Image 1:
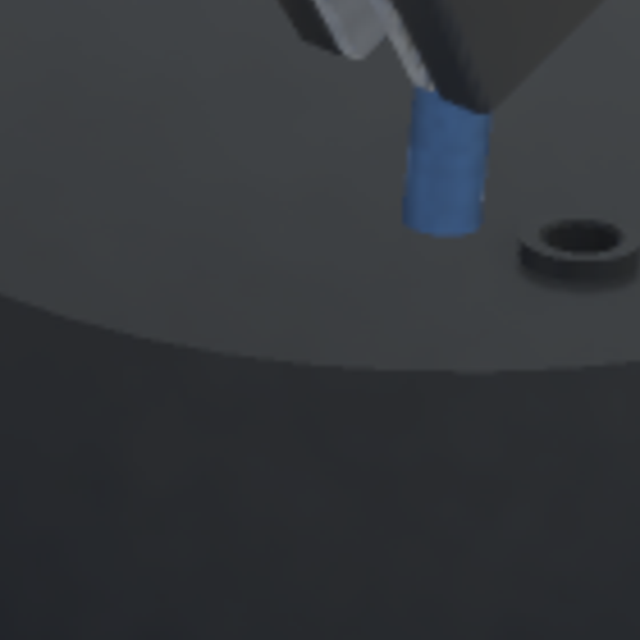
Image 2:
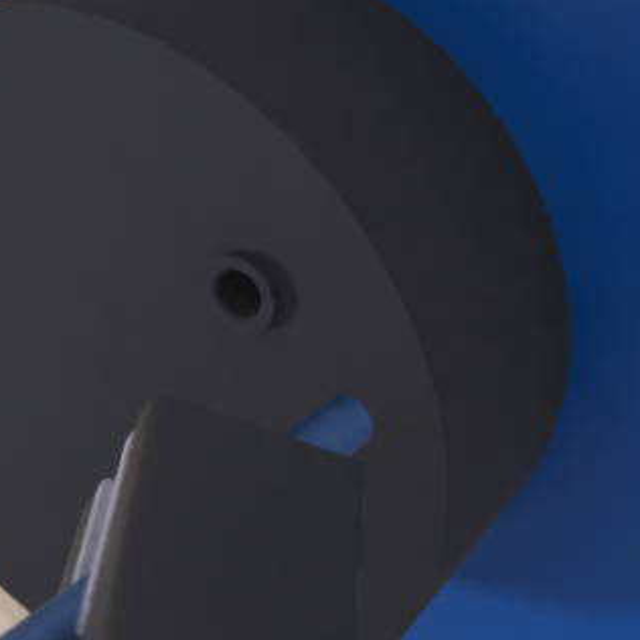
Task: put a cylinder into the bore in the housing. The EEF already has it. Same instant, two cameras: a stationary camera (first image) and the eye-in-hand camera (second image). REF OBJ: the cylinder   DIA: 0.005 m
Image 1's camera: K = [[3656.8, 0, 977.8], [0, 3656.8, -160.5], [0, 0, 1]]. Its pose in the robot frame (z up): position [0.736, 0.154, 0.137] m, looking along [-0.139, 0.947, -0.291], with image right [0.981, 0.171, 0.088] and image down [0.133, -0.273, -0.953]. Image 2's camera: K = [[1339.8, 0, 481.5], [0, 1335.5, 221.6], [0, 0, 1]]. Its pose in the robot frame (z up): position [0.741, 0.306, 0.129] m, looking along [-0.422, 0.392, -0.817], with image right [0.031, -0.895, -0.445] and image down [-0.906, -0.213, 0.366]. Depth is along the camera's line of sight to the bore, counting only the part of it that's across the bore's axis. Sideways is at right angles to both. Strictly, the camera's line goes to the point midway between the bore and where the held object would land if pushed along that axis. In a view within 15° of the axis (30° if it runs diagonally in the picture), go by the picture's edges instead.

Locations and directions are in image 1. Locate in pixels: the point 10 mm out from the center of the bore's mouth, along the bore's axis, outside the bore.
[589, 97]
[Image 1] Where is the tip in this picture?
[441, 221]
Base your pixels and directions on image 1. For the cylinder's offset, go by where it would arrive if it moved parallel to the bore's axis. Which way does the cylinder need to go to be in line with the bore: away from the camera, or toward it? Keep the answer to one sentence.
It needs to go away from the camera.
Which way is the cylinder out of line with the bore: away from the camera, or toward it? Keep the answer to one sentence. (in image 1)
It is out of line toward the camera.
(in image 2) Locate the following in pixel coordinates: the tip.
[349, 420]
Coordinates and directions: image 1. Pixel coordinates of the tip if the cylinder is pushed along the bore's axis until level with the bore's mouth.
[436, 324]
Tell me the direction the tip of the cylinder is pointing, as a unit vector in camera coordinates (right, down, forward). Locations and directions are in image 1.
[-0.12, 0.97, 0.22]
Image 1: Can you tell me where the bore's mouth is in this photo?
[581, 236]
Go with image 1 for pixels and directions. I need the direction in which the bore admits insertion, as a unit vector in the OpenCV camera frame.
[-0.09, 0.95, 0.29]
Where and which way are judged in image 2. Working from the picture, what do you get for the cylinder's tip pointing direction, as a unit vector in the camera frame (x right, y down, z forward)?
[0.51, -0.33, 0.79]
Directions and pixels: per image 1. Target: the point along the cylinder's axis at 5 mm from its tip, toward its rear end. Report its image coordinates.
[448, 146]
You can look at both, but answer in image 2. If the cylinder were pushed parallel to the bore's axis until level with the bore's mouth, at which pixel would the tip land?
[389, 382]
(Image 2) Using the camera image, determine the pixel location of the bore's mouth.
[237, 295]
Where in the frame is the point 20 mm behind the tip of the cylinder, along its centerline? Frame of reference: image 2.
[194, 536]
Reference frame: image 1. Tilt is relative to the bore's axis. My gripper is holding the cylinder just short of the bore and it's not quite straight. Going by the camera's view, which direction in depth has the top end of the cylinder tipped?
Away from the camera
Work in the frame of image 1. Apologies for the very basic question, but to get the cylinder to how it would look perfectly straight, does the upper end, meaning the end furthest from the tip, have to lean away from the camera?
No
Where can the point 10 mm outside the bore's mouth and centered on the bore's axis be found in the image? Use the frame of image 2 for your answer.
[171, 341]
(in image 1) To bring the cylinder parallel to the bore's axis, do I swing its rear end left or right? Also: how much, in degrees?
2.4° left
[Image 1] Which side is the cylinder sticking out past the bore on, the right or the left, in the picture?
left
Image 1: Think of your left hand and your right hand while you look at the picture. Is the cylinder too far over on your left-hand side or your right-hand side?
It's too far over on the left-hand side.
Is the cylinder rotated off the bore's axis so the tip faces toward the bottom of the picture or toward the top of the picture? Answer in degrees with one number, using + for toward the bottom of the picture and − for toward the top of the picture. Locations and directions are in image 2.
4.1
